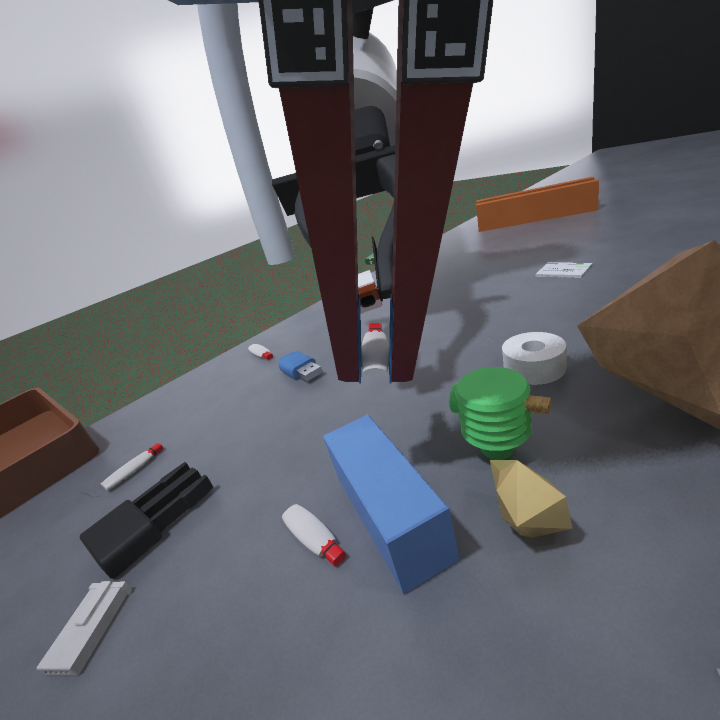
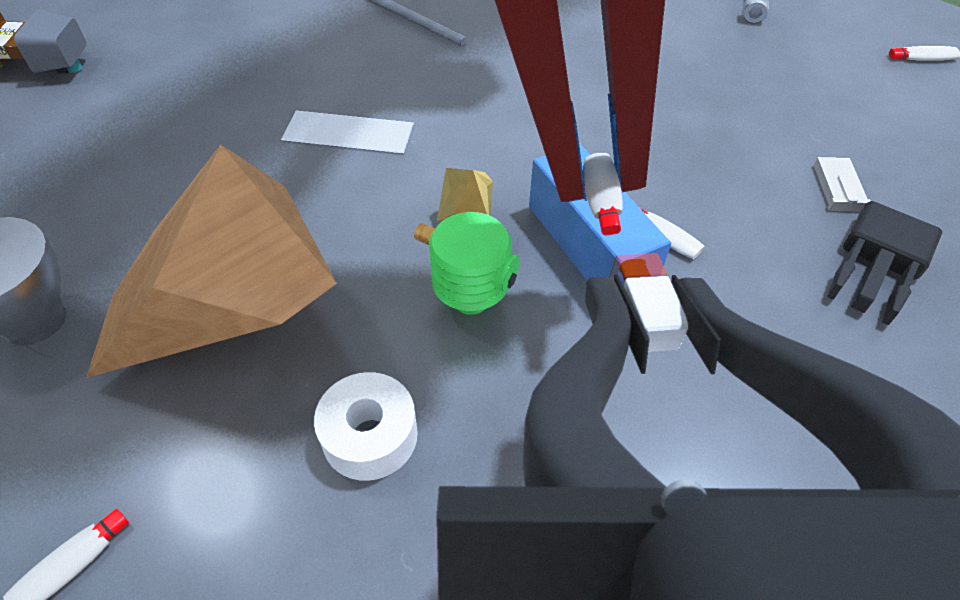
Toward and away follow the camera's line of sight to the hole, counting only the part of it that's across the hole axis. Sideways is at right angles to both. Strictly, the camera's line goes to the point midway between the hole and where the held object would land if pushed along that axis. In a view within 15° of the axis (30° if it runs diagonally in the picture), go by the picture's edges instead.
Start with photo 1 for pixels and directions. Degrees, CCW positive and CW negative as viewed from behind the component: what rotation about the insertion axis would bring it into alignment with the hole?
17°
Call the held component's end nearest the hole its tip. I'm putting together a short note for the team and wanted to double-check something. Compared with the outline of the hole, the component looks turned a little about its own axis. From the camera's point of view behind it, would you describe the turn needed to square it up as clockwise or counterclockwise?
Counterclockwise
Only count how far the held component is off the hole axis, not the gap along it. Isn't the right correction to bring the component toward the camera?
Yes
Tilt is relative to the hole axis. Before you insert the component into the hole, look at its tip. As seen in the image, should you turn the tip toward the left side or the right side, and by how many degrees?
The left side, 8 degrees
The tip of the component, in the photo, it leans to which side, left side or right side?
right
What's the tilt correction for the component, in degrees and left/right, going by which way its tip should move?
8° left
